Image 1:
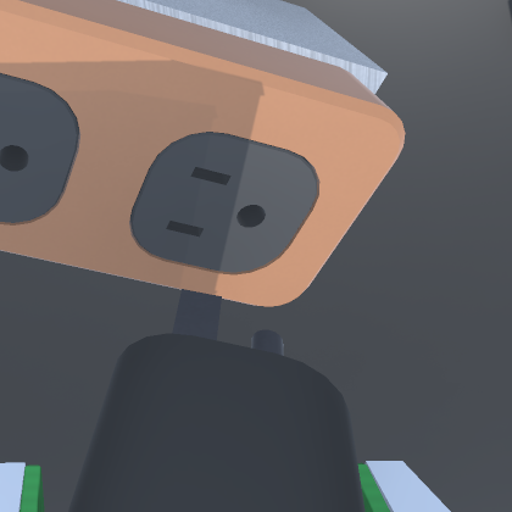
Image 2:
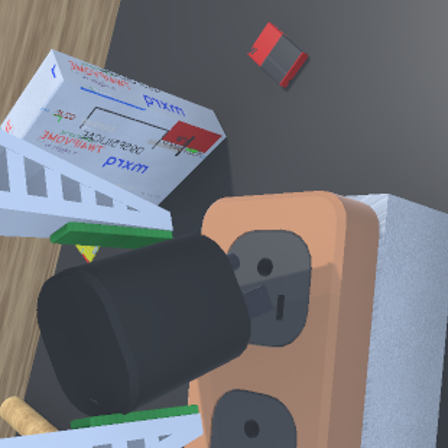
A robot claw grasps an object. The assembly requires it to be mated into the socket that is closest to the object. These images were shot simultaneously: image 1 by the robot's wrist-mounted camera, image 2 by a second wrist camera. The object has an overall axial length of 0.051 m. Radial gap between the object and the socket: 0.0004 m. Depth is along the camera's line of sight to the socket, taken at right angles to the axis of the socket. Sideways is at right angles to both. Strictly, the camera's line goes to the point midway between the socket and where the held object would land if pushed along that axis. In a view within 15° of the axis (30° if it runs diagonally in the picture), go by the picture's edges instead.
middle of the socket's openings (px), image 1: (222, 209)
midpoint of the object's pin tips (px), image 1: (229, 331)
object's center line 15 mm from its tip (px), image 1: (222, 408)
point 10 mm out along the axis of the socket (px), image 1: (235, 244)
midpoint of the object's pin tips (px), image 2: (241, 283)
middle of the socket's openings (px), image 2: (263, 287)
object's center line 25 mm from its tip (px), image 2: (172, 311)
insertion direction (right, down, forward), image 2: [0.73, 0.04, 0.68]
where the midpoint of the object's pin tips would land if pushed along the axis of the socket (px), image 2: (290, 288)
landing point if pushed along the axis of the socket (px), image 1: (204, 245)

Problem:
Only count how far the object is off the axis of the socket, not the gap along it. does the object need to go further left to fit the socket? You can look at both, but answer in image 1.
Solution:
no

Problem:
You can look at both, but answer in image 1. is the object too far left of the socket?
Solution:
yes

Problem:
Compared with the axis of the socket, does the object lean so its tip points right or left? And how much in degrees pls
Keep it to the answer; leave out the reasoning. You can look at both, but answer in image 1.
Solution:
15 degrees right

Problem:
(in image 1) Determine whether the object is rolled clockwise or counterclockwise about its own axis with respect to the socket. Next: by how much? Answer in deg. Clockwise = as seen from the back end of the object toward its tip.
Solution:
17 degrees counterclockwise

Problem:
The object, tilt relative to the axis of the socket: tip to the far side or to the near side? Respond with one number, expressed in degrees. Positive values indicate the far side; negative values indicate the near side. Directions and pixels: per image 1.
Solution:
11

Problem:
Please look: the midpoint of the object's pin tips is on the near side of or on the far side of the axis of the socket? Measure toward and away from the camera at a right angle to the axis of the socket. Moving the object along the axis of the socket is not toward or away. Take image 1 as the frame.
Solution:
far side

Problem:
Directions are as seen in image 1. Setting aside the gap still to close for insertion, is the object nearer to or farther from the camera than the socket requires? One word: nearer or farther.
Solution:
farther

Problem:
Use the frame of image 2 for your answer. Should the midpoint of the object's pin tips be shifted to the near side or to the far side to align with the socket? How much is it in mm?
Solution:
9.2 mm to the far side

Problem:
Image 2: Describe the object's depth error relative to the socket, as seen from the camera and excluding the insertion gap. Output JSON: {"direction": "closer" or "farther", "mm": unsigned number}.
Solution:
{"direction": "closer", "mm": 9.2}
